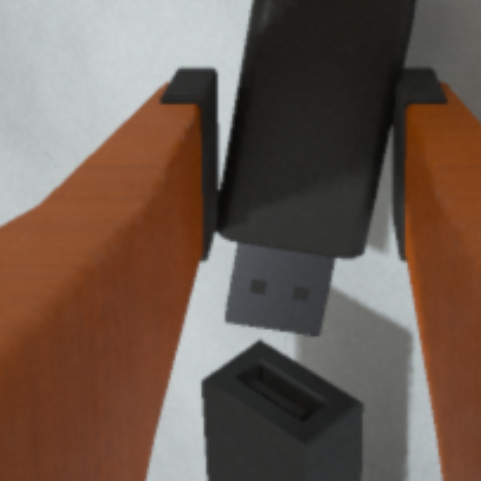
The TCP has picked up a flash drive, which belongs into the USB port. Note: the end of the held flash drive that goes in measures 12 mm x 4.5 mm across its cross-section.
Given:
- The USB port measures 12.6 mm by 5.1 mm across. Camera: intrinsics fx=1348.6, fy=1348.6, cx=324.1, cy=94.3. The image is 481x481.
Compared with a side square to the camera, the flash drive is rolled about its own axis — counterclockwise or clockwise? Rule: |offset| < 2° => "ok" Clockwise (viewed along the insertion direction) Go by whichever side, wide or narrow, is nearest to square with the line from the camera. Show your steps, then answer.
Across its tip, its midline runs from (225, 314) to (319, 329)
Square to the camera, that would run from (225, 313) to (319, 331)
So it's rolled about 4° counterclockwise
So: counterclockwise

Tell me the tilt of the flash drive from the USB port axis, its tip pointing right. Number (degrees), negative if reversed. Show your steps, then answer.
Tip at (272, 322)
30 mm back along its center line: (315, 99)
If it were straight, that would be at (267, 117)
The difference has a component of 48.9 px right
At about 8.62 px/mm, that's 48.9 / 8.62 = 5.7 mm
Its rear end leans asin(5.7 / 30) = 11° that way, so its tip points left
So: -11

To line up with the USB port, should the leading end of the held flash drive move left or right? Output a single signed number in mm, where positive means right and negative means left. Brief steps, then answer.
Tip at (272, 322), USB port at (281, 389)
Gap along the axis ≈ 12.2 mm
Pushed straight in, it lands at (274, 395)
Its miss has a component of 7.0 px left
Scale that way ≈ 7.69 px/mm
Offset = 7.0 / 7.69 = 0.9 mm
So: 0.9

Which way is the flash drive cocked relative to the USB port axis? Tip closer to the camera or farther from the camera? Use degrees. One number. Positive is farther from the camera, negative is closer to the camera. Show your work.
If it were straight, the flash drive would be seen about 50° from end-on
It's seen about 61° from end-on
Its rear end leans 61 - 50 = 11° farther from the camera, so its tip points closer to the camera
So: -11

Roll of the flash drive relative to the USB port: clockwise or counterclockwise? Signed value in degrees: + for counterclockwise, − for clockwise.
42

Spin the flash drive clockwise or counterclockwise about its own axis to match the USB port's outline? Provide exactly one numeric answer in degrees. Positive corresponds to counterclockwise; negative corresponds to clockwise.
-42
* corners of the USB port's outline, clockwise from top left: (233, 377), (260, 357), (330, 401), (303, 422)
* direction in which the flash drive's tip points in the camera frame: [-0.18, 0.93, 0.32]
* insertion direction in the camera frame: [0.00, 0.86, 0.51]
